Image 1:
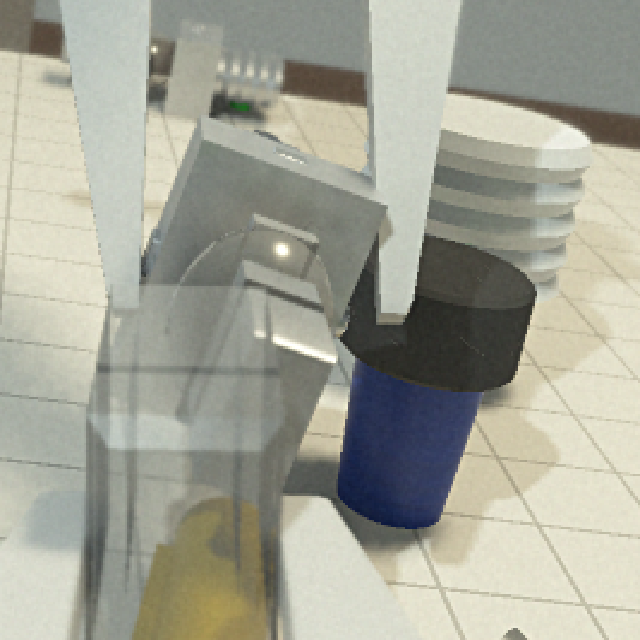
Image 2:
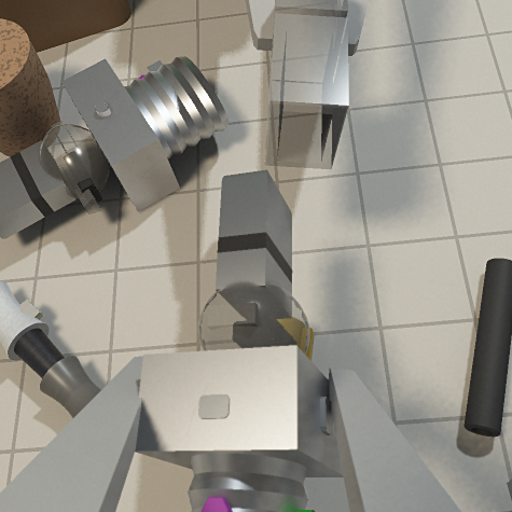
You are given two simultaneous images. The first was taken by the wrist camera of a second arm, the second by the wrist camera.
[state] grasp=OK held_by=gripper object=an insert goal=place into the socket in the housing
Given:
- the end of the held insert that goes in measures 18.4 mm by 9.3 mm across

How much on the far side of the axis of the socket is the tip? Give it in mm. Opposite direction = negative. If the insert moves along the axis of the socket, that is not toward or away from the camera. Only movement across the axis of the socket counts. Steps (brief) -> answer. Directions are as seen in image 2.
Image 2: tip at (258, 193), socket at (303, 139)
Image 1: tip at (264, 422), socket at (186, 403)
Let g be the gap along the axis, d the offset away from image 2's camera, and s the offset to the right in image 2
s ≈ -8.5 mm
In image 2 it looks 11.3 mm out along the axis: 0.84 g + 0.54 d + 0.02 s = 11.3
In image 1 it looks -1.8 mm out along the axis: 0.37 g - 0.93 d + 0.04 s = -1.8
Solving: g = 10.1 mm, d = 5.6 mm
So: 5.6
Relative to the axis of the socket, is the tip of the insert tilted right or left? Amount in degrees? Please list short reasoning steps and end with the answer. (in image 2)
Tip at (258, 193)
50 mm back along its center line: (251, 451)
If it were straight, that would be at (243, 452)
The difference has a component of 8.1 px right
At about 5.86 px/mm, that's 8.1 / 5.86 = 1.4 mm
Its back end leans asin(1.4 / 50) = 2° that way, so its tip points left
So: Left, 2°
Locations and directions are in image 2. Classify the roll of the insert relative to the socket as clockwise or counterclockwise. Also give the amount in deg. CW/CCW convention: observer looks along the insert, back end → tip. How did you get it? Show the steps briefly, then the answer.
Across its tip, its midline runs from (238, 196) to (279, 191)
Matched to the socket, that would run from (237, 193) to (280, 194)
So it's rolled about 19° counterclockwise
So: Counterclockwise, 19°
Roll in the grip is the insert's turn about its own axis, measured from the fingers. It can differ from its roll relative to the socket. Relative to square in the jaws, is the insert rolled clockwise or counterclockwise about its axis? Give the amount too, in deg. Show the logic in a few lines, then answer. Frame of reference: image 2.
Across its tip, its midline runs from (238, 196) to (279, 191)
Square in the fingers, that would run from (237, 193) to (280, 194)
So it's rolled about 19° counterclockwise
So: Counterclockwise, 19°
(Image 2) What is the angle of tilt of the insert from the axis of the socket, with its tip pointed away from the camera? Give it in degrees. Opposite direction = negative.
1
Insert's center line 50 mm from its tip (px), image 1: (239, 271)
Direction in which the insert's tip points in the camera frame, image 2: [0.03, -0.89, 0.46]
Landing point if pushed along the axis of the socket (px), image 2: (261, 152)
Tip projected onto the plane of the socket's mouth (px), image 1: (269, 463)
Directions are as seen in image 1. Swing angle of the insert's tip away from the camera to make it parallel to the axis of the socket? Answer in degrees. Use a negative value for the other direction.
-1
